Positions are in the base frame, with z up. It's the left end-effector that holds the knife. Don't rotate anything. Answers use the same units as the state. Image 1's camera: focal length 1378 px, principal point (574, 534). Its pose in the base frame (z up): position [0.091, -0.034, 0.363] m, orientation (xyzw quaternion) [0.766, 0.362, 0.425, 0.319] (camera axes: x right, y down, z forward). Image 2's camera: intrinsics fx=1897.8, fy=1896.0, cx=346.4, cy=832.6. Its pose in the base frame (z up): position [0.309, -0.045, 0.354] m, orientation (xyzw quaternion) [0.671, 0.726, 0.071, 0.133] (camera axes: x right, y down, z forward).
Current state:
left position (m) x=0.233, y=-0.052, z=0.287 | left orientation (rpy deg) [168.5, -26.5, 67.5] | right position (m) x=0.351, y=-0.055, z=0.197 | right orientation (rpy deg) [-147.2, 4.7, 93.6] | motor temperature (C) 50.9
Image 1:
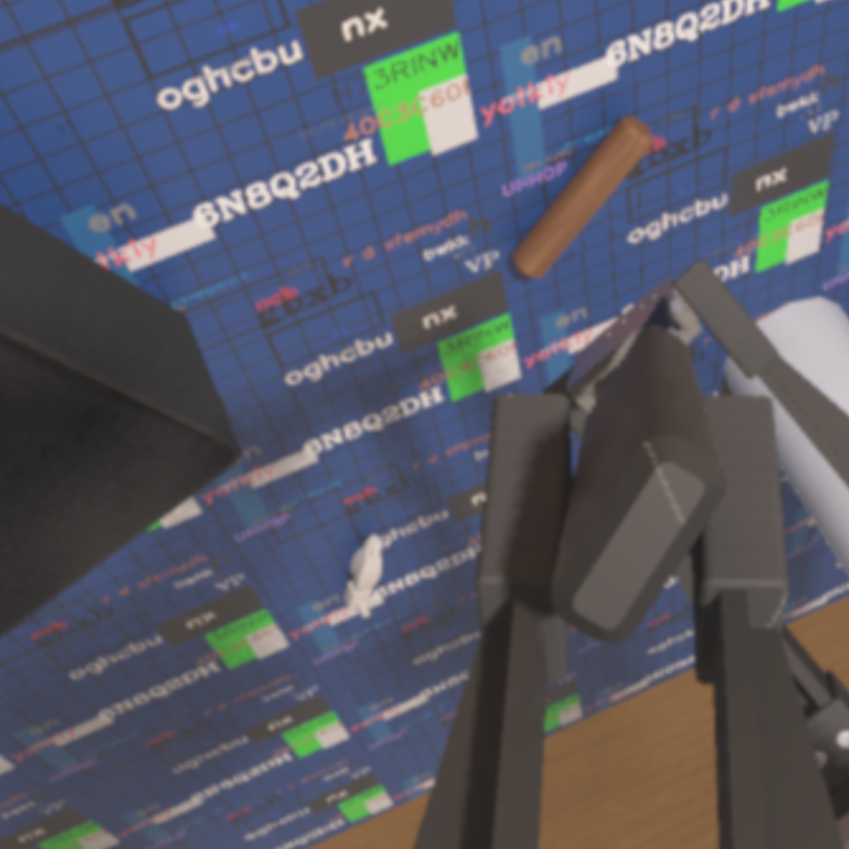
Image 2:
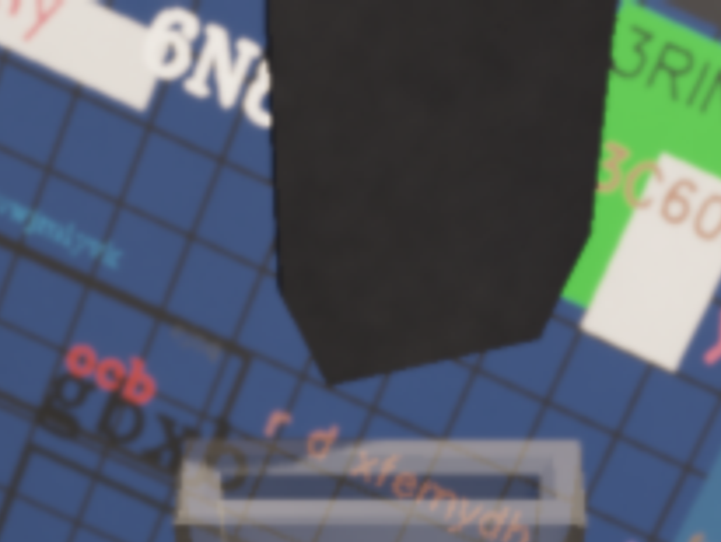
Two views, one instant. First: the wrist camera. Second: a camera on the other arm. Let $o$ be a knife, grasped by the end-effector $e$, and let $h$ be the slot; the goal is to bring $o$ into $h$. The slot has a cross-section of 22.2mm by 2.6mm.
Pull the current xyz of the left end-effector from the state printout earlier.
x=0.233, y=-0.052, z=0.287
